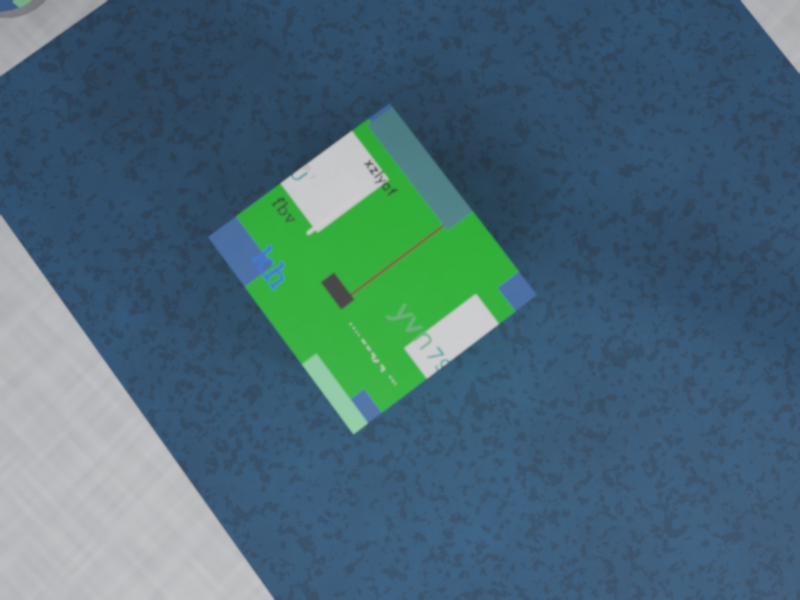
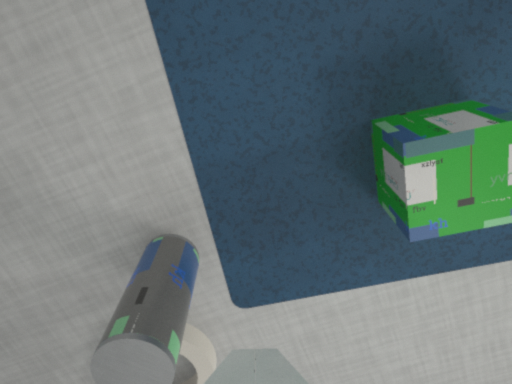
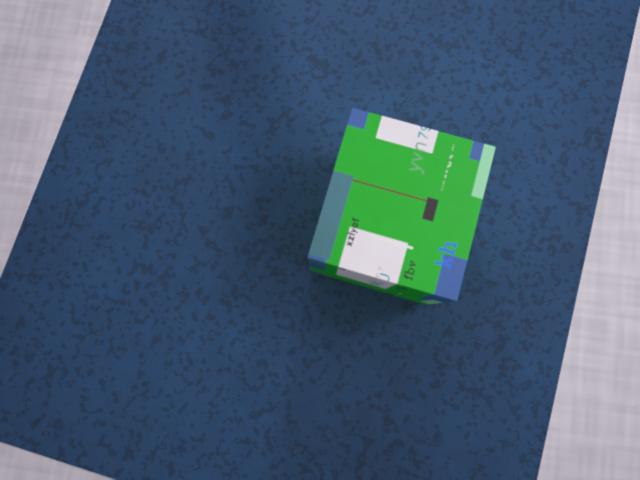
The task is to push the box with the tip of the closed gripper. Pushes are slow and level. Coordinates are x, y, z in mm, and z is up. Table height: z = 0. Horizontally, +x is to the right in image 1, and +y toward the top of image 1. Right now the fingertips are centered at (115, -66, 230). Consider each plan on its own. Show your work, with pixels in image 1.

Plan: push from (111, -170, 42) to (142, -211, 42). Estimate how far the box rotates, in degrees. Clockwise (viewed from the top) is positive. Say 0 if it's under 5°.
Center of mass: (377, 276)
Path: (226, 197) to (303, 299)
Looking along the push, its line passes 29 mm right of the center of mass.
Pushing on the right turns it counterclockwise.
Answer: -33

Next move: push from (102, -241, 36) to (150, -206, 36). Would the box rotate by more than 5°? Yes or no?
Center of mass: (377, 276)
Path: (207, 373) to (324, 286)
Looking along the push, its line passes 10 mm left of the center of mass.
Pushing on the left turns it clockwise.
Answer: Yes
